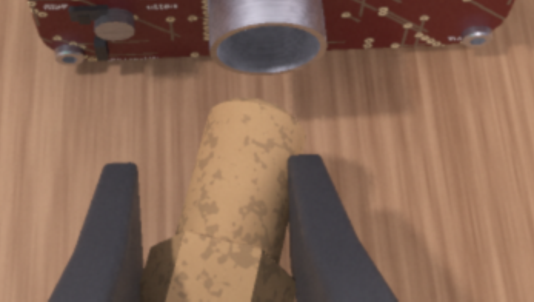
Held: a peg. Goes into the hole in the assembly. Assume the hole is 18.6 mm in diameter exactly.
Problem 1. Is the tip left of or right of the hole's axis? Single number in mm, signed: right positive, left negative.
-2.6

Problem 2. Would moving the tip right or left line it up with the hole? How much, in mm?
2.6 mm right

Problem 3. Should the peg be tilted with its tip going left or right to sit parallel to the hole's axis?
left

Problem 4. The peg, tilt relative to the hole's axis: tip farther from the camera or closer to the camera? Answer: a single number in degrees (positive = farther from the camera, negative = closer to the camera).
4.8

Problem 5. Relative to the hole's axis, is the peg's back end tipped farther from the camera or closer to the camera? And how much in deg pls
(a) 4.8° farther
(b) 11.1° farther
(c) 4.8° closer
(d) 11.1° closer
c

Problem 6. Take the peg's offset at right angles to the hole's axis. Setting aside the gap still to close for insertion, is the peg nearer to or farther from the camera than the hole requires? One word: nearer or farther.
farther

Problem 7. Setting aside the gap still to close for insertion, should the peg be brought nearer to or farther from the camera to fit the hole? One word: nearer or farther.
nearer
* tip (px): [259, 117]
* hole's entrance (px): [268, 50]
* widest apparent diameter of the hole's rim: 103 px
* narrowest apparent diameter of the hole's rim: 46 px
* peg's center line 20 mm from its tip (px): [234, 220]
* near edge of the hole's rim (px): [266, 25]
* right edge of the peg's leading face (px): [297, 125]
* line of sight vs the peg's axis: 63.4°
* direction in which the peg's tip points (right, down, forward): [0.25, -0.77, 0.58]
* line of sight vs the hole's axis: 63.3°
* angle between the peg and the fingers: 43.7°
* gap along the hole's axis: 9.0 mm
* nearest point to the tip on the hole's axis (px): [272, 96]
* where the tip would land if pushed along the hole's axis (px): [255, 72]
